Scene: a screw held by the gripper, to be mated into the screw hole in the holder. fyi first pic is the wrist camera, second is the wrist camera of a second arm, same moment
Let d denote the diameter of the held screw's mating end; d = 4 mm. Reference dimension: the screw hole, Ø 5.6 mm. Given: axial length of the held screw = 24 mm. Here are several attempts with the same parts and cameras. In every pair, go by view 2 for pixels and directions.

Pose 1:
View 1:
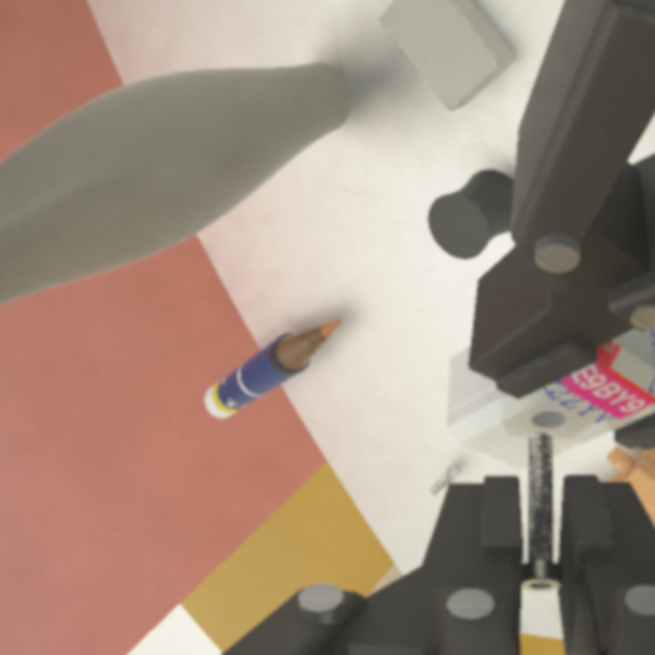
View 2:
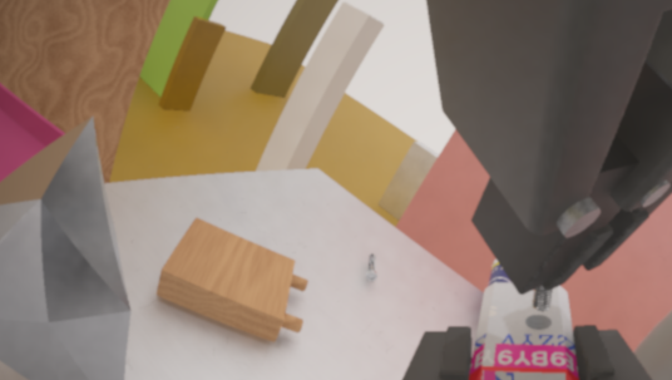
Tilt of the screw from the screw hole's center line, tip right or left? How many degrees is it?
4° left

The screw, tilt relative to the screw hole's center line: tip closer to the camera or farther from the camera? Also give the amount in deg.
1° farther

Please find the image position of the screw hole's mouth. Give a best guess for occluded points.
(538, 321)

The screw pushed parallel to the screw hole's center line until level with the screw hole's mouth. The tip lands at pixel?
(540, 317)

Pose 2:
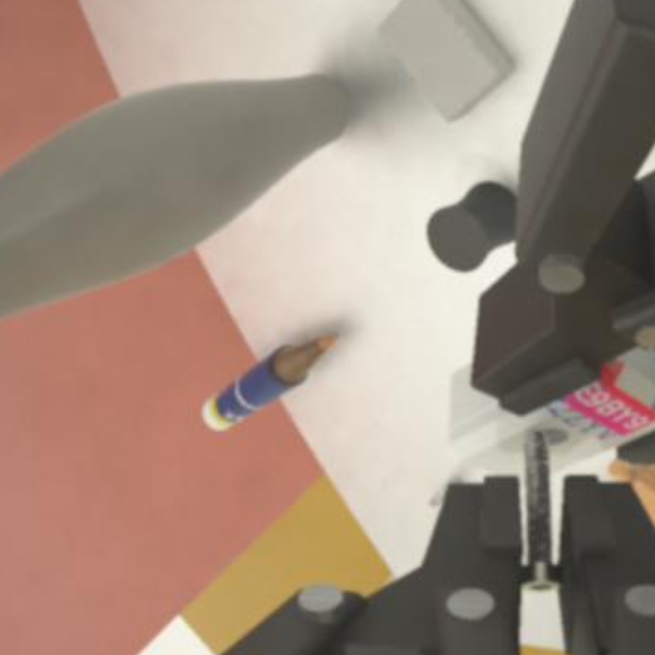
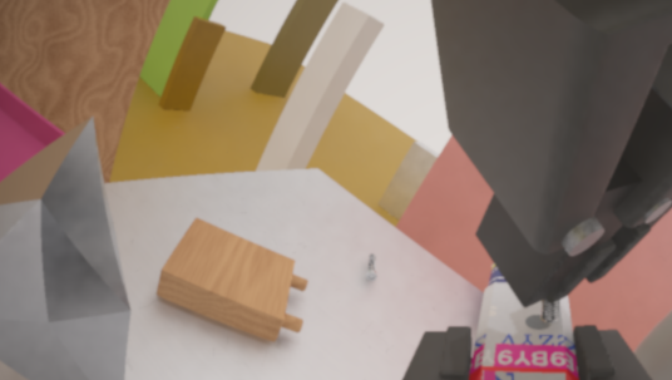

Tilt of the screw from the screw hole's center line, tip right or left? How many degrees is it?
0°

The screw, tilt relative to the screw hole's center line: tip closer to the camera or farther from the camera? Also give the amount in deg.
1° closer

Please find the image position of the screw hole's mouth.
(538, 321)

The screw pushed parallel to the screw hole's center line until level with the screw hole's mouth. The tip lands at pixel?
(549, 319)

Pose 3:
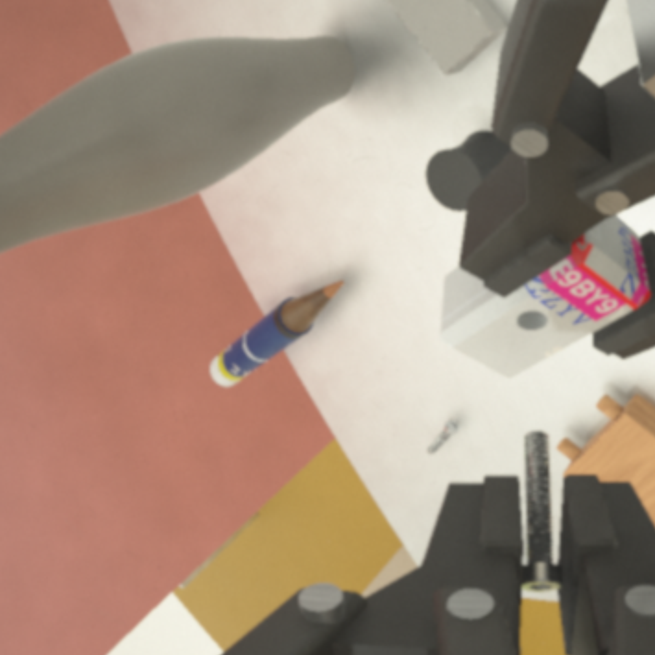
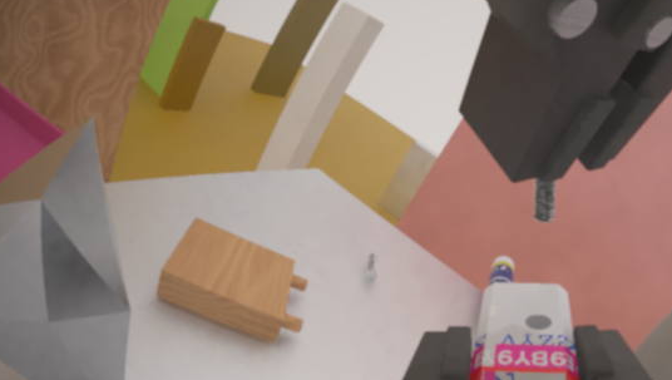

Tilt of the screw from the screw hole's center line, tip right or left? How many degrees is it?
0°

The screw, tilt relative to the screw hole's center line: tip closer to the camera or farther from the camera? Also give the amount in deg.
0°

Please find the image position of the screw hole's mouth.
(538, 321)

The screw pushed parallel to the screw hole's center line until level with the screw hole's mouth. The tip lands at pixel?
(538, 321)

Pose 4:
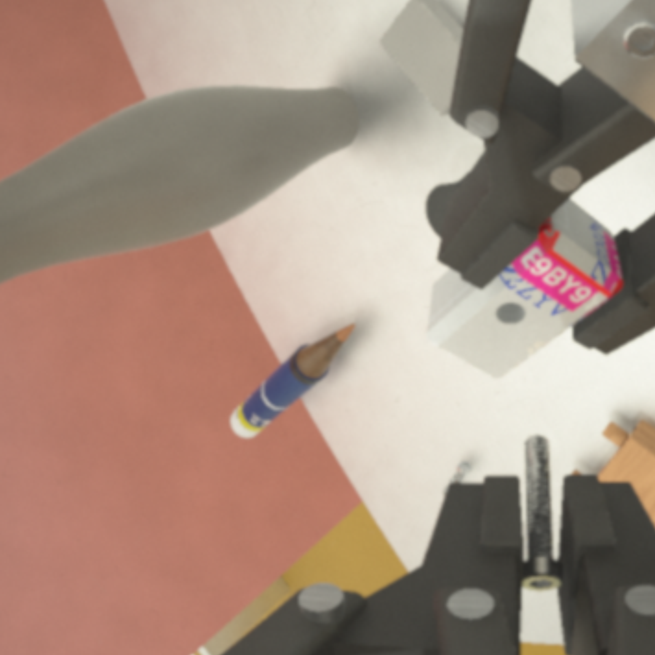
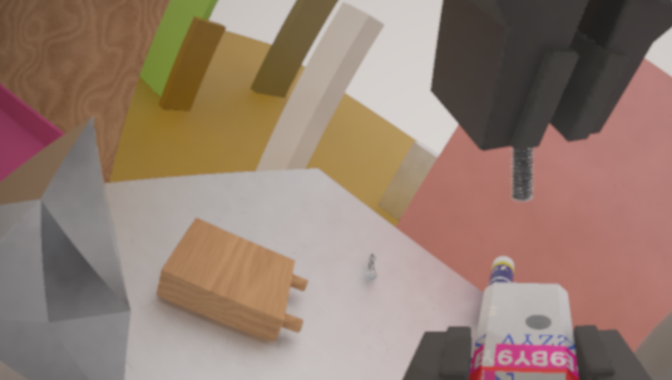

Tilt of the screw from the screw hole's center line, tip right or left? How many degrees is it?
0°

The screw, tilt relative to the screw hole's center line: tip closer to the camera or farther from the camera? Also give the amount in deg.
0°

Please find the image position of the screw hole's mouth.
(538, 321)

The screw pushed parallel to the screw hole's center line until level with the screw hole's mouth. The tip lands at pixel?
(518, 325)

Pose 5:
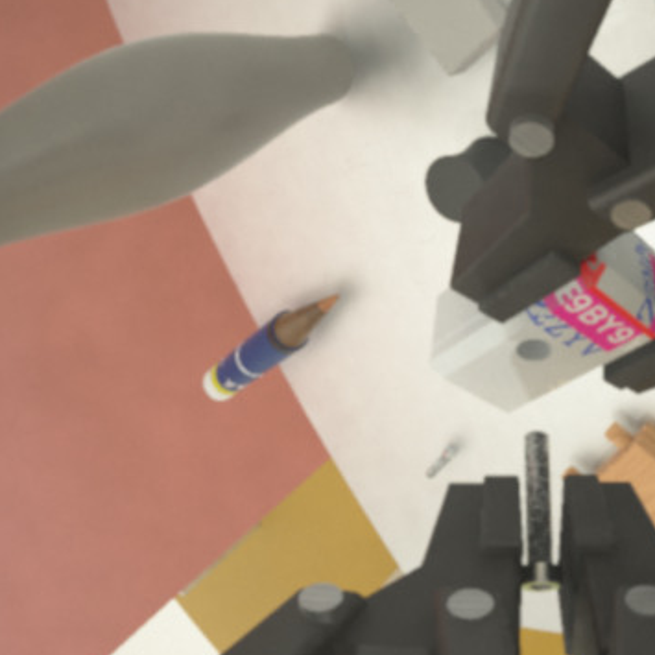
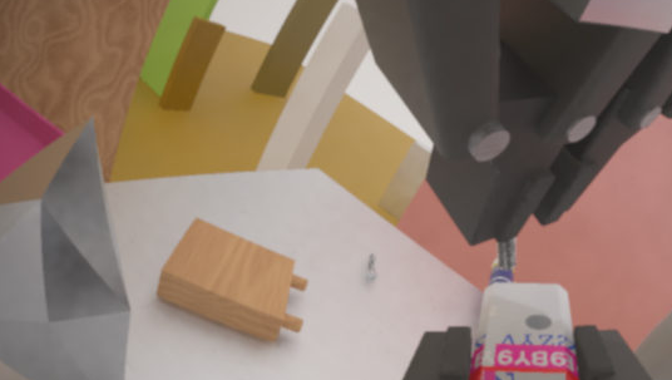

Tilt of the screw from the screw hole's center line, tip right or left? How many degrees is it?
2° right

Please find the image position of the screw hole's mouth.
(538, 321)

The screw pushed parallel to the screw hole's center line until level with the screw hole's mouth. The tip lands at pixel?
(506, 305)

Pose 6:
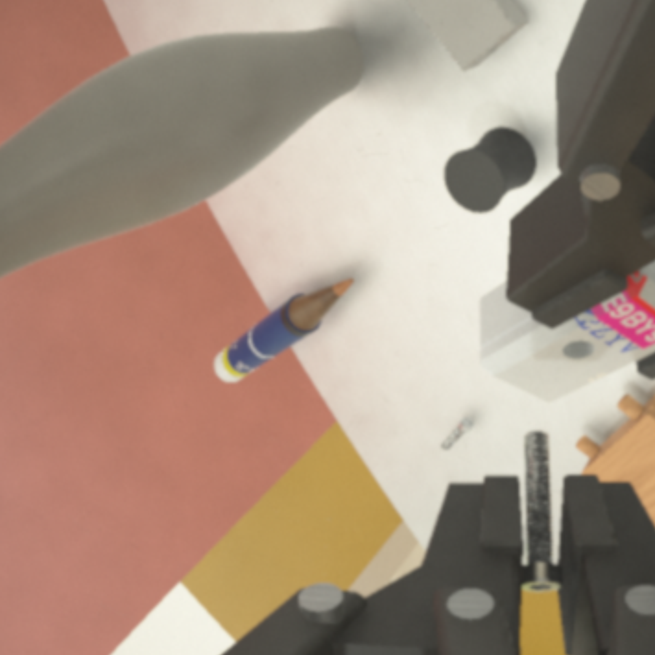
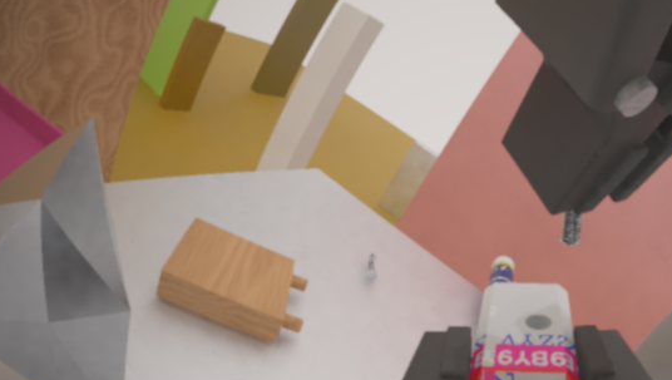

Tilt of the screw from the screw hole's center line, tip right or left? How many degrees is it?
3° left

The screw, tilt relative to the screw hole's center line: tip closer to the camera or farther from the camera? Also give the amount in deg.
1° farther

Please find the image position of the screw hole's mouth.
(538, 321)

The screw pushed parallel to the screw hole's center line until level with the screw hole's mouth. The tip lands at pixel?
(564, 308)
